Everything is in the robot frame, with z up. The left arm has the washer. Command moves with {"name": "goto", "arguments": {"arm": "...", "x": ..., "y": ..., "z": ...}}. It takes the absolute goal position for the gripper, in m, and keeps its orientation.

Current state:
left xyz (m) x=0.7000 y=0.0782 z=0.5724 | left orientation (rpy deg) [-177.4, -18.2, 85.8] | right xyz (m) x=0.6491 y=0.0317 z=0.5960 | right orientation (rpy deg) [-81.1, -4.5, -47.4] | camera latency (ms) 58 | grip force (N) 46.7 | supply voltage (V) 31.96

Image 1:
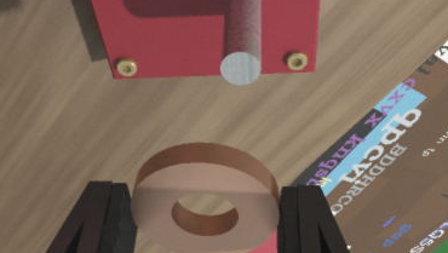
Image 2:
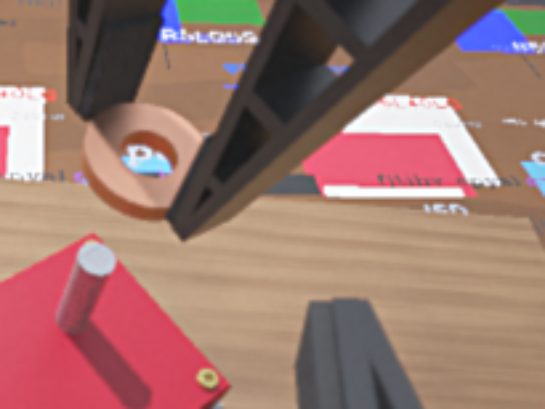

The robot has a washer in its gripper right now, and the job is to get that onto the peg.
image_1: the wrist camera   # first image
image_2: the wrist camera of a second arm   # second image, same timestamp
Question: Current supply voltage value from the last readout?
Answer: 31.96 V

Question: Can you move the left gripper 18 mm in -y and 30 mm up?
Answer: {"name": "goto", "arguments": {"arm": "left", "x": 0.7000, "y": 0.0602, "z": 0.6024}}
